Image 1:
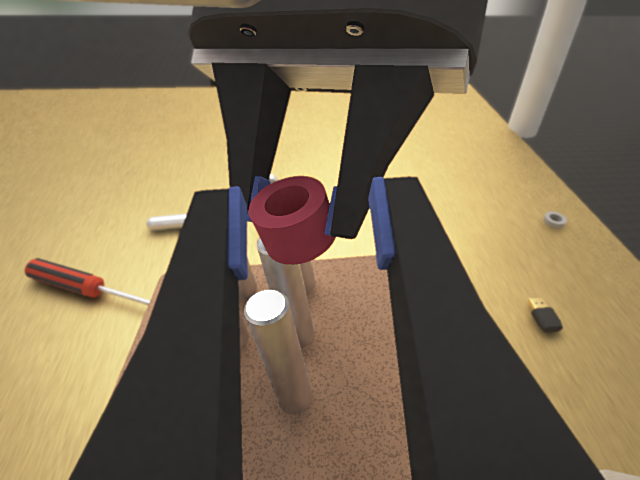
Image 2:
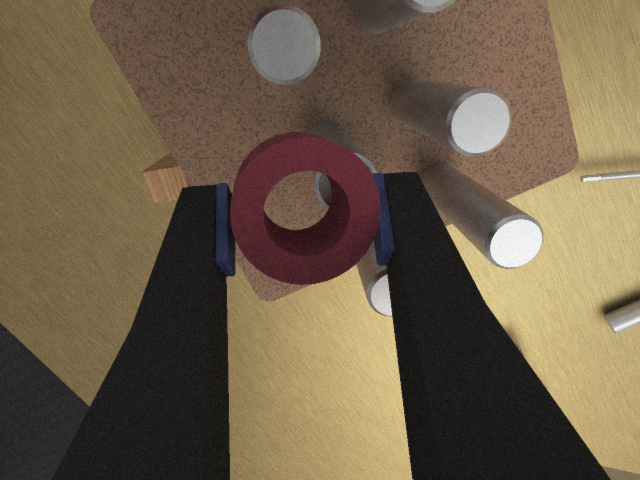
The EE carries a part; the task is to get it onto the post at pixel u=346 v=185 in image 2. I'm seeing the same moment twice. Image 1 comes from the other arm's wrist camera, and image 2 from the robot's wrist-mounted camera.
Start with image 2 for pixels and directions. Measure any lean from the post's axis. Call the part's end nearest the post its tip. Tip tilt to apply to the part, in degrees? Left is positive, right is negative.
-6.9°
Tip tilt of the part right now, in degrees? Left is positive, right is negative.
+6.9°
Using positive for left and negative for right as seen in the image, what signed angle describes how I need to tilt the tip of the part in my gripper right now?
-6.9°
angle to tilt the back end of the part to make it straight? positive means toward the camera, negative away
-4.0°
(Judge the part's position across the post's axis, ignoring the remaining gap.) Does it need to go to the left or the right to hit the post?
right
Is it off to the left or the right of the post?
left
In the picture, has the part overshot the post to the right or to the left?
It has overshot to the left.
